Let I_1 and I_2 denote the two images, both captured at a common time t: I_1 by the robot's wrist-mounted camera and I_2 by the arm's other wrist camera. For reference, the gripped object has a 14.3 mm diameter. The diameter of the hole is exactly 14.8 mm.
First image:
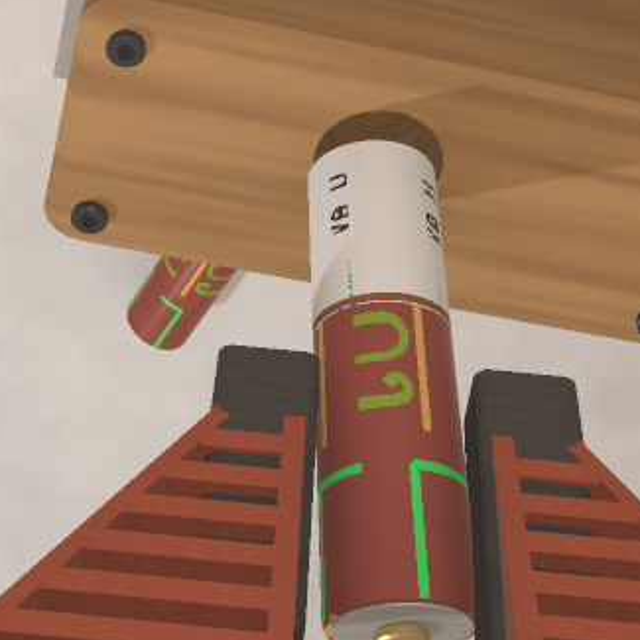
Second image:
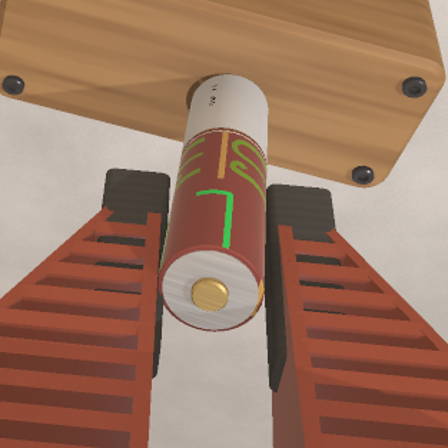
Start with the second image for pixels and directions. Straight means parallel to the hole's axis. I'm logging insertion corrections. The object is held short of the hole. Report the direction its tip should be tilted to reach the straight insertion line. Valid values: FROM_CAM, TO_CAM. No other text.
TO_CAM
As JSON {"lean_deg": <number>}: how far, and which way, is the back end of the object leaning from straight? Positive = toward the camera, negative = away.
{"lean_deg": 15}
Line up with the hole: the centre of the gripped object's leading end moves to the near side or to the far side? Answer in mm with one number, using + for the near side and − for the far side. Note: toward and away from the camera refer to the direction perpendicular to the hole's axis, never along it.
-0.5
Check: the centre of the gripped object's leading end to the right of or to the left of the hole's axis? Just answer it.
Right
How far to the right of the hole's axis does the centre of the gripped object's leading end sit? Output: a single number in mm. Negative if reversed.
0.9
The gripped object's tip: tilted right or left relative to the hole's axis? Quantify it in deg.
Right, 1 deg
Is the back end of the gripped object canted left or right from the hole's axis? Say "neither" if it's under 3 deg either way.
neither
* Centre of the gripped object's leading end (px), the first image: (371, 176)
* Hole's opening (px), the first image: (378, 162)
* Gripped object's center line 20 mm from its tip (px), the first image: (381, 333)
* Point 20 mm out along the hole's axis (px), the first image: (387, 285)
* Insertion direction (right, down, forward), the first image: [0.01, -0.55, 0.83]
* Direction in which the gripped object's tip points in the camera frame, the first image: [-0.01, -0.75, 0.66]
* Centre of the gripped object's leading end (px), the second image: (229, 108)
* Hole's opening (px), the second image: (225, 102)
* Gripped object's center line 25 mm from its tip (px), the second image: (221, 184)
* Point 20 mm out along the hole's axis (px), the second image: (219, 184)
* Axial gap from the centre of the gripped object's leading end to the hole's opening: 1.8 mm
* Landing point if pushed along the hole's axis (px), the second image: (229, 101)
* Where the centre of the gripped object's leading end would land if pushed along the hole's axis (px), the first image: (370, 166)
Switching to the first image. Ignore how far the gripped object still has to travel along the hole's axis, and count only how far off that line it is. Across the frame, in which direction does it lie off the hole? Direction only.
left
